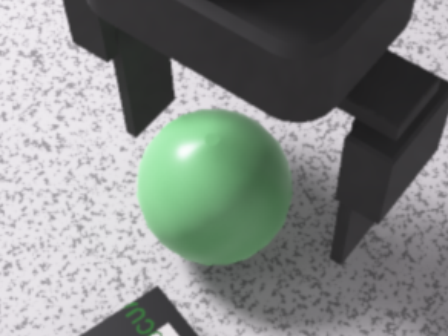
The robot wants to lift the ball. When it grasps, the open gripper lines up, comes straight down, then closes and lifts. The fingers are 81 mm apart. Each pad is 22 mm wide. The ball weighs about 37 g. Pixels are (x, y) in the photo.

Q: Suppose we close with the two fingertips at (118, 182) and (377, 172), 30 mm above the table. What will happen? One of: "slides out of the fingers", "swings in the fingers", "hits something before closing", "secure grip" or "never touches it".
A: secure grip
